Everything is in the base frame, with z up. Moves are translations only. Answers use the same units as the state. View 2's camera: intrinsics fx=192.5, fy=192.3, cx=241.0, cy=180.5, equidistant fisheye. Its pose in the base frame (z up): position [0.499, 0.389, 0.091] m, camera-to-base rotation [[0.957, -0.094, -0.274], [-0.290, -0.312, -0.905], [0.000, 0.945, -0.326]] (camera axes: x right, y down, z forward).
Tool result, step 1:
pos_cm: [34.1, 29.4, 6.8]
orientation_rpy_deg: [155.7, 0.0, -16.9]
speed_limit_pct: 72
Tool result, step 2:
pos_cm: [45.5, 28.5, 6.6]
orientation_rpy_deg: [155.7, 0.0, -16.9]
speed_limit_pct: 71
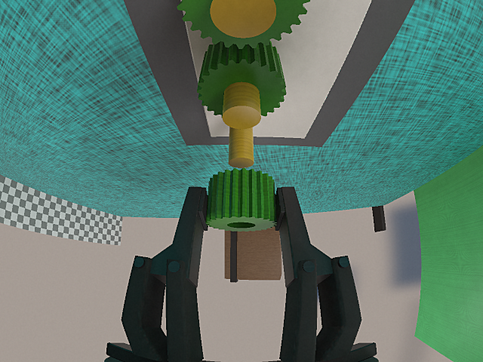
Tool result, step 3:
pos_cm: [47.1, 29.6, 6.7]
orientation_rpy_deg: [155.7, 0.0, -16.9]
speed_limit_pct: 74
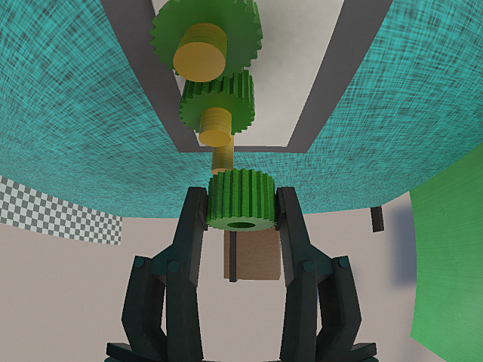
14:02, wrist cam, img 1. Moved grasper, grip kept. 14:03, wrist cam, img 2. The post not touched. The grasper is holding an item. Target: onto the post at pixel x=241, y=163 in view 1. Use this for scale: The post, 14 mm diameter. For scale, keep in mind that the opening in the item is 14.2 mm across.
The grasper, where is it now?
[47.1, 29.6, 6.7]

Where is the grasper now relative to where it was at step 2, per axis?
[1.6, 1.1, 0.1]
